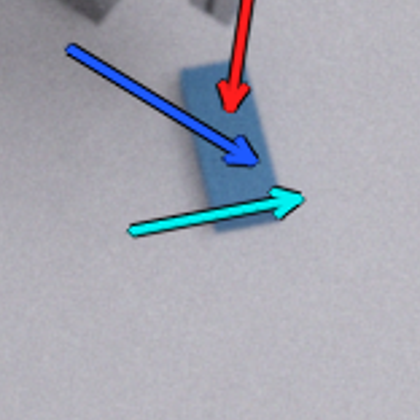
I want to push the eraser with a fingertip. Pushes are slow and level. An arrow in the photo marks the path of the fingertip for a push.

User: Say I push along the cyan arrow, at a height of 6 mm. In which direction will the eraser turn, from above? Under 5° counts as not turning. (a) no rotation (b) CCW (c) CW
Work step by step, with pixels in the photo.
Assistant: The push goes from (133, 230) to (297, 198).
In the photo, it goes mostly right.
The center of mass is at (229, 144).
The push's line passes below the center of mass.
Pushing right, below the center of mass, turns it counterclockwise.
Answer: b
